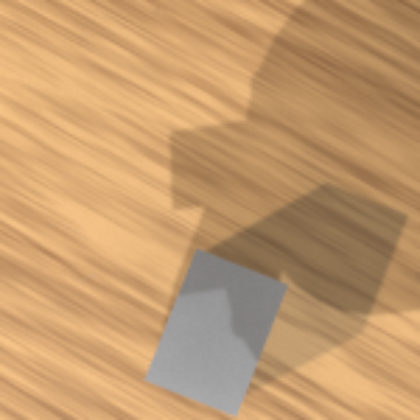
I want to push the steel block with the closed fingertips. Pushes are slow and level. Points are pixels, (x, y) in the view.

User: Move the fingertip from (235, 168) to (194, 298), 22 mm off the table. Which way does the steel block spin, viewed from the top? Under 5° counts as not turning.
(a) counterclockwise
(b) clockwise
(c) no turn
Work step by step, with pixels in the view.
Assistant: In the view, it goes mostly down.
The center of mass is at (215, 330).
The push's line passes left of the center of mass.
Pushing down, left of the center of mass, turns it counterclockwise.
Answer: a
